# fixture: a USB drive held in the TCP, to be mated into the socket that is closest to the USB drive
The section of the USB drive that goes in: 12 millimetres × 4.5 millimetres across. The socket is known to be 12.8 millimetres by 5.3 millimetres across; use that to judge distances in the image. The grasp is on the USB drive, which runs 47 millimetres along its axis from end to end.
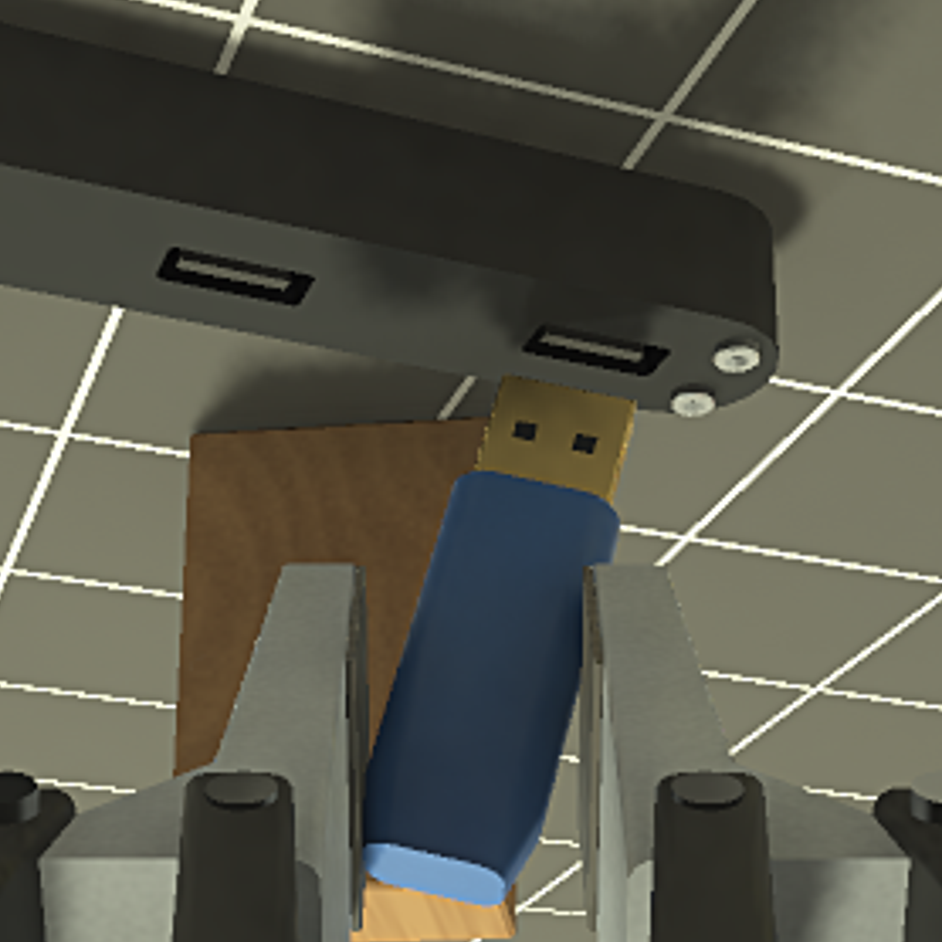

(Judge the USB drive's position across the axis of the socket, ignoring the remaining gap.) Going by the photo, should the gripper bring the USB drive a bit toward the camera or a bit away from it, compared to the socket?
A bit away from the camera, 1 mm.
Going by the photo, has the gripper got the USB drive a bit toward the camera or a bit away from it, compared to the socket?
A bit toward the camera, 1 mm.
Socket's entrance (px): (596, 350)
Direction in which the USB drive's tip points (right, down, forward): [0.24, -0.86, 0.45]
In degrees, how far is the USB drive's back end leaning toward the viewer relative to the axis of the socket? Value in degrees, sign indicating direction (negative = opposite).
+8
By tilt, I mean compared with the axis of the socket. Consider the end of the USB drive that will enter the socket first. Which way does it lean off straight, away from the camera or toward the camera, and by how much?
Away from the camera, 8°
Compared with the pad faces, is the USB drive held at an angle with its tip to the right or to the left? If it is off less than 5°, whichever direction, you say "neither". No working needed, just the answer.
Right
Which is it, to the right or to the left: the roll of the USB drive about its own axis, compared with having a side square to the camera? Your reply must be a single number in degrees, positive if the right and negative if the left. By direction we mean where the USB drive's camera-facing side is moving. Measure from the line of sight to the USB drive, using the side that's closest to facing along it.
-7
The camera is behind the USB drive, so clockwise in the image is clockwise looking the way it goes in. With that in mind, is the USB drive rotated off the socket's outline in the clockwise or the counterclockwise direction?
It's rotated off in the counterclockwise direction.
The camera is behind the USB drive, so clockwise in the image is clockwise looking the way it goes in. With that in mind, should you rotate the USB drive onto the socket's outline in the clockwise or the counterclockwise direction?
Rotate it in the clockwise direction.
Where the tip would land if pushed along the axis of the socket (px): (567, 344)
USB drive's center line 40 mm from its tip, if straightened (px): (575, 829)
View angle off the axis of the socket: 60°
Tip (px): (568, 400)
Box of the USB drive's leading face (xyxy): [502, 371, 636, 429]
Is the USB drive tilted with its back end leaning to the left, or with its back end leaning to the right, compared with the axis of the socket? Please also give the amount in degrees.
Left, 14°
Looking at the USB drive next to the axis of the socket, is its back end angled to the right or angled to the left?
Left
